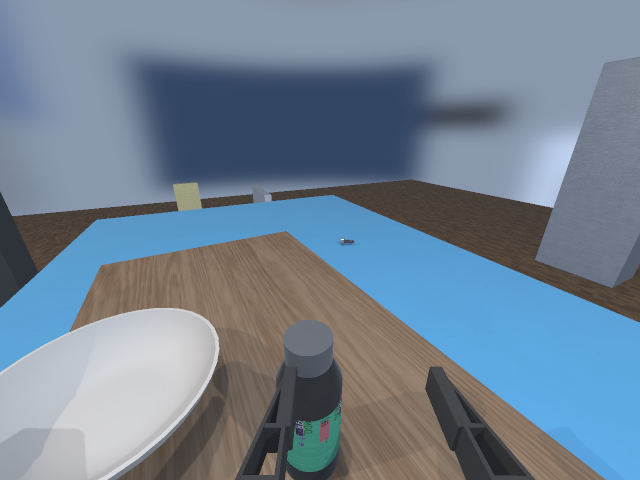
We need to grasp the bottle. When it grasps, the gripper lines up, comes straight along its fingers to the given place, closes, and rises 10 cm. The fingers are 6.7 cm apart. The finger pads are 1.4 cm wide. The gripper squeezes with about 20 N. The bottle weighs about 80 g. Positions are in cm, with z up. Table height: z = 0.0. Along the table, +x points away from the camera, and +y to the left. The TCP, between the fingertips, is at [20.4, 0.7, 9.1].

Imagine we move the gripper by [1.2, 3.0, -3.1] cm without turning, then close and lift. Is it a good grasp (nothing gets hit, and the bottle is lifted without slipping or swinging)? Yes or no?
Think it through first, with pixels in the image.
Open fingertips: [251, 397] and [361, 397]
Their height above the table: 6.0 cm
Way in: clear.
The fingers overlap it by 1.6 cm from their tips.
Width at the pads: 3.8 cm
Once gripped, the pads press on it about 15° from head-on.
Weight: about 80 g
Center of mass: [310, 405]
The pads can hold that.
Answer: Yes

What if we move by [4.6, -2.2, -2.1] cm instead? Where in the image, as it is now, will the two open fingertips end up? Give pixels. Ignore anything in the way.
[334, 342] and [428, 342]

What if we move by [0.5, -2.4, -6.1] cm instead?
[340, 440] and [447, 440]

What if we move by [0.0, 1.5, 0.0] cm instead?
[268, 377] and [397, 377]

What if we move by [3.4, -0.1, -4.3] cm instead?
[304, 380] and [399, 380]

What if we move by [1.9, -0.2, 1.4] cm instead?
[302, 330] and [421, 330]

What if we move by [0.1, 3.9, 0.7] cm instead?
[220, 365] and [351, 365]

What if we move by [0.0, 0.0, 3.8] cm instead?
[294, 319] and [439, 319]

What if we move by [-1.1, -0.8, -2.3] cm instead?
[313, 429] and [444, 430]
